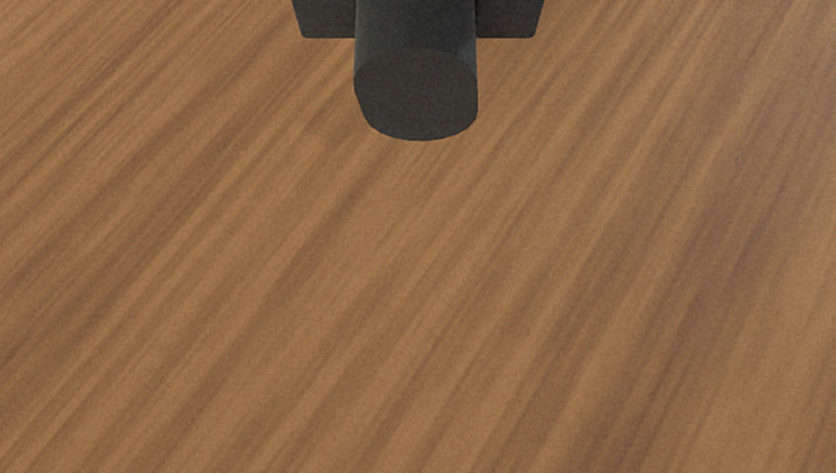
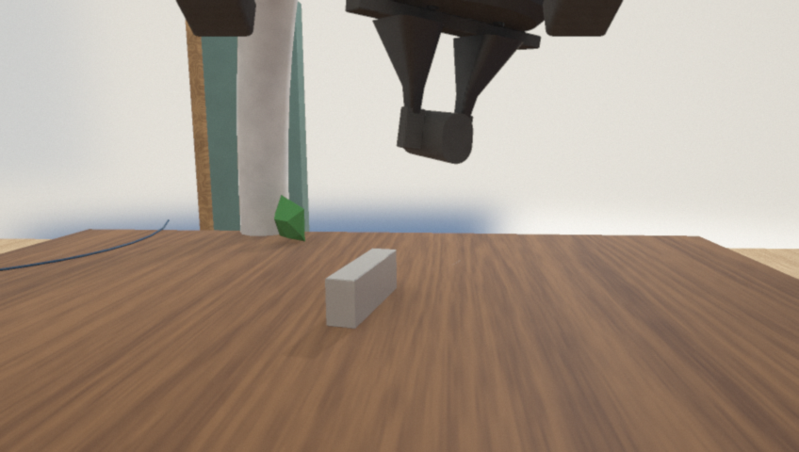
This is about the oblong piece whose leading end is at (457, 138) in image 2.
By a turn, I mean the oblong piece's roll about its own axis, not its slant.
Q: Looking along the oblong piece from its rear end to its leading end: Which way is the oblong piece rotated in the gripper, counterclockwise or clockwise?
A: Clockwise
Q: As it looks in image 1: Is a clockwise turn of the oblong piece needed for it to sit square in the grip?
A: Yes
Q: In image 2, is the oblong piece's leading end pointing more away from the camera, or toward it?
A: Toward
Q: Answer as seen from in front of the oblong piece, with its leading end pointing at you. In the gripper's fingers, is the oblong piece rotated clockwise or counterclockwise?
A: Counterclockwise
